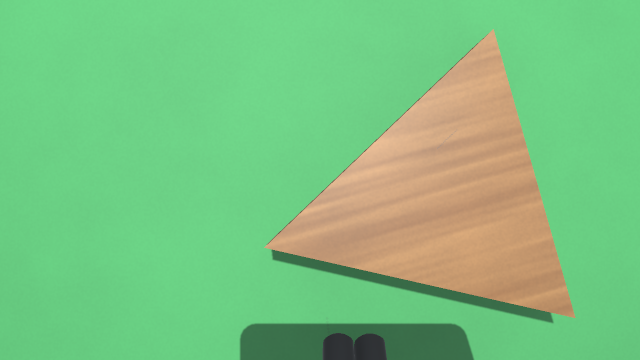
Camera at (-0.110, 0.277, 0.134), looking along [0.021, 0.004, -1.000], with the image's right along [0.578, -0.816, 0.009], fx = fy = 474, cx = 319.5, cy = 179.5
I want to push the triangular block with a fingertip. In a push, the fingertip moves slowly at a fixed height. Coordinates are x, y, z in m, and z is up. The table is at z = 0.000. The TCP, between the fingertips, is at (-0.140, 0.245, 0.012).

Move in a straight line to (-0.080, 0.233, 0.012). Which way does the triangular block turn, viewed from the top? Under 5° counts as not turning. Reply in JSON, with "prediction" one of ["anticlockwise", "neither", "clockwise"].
{"prediction": "anticlockwise"}

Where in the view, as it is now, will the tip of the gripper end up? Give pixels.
(522, 195)

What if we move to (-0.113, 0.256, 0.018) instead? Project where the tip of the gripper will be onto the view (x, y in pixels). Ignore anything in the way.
(377, 250)
